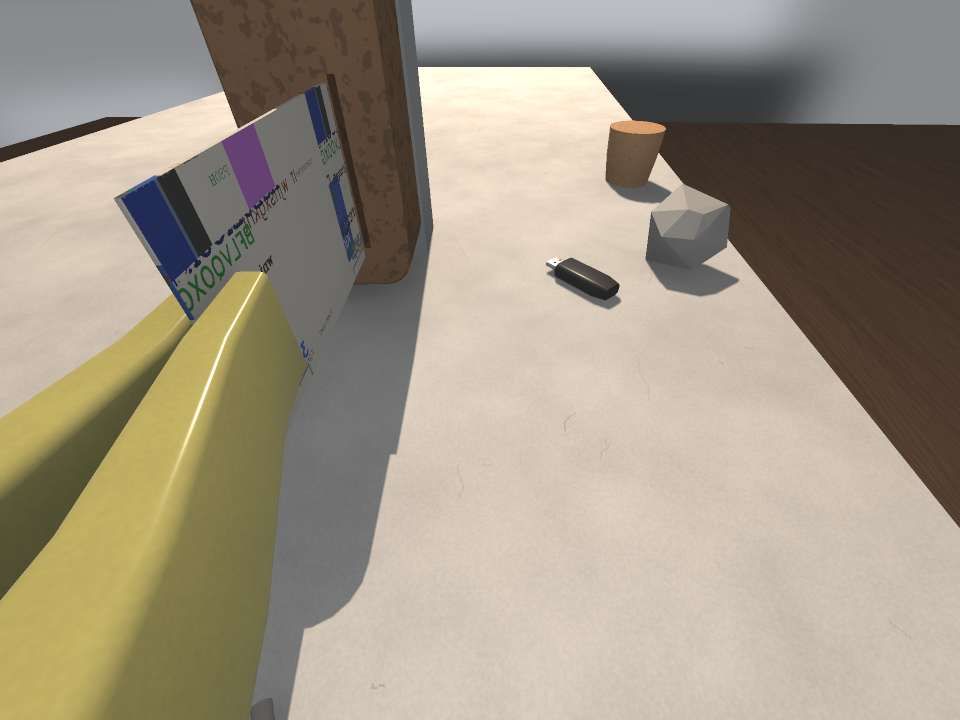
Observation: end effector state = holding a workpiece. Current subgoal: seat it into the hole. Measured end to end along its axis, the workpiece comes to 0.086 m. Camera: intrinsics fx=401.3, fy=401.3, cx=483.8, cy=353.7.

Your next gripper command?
It's lined up and straight, so guide it straight in.

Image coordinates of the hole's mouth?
[351, 172]

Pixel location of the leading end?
[346, 181]

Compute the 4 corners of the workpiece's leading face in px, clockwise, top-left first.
[323, 87], [326, 87], [364, 252], [362, 252]

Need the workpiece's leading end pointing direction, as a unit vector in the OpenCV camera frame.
[0.00, -0.67, 0.74]

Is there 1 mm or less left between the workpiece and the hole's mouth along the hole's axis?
No

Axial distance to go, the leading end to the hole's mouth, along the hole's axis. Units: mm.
8 mm
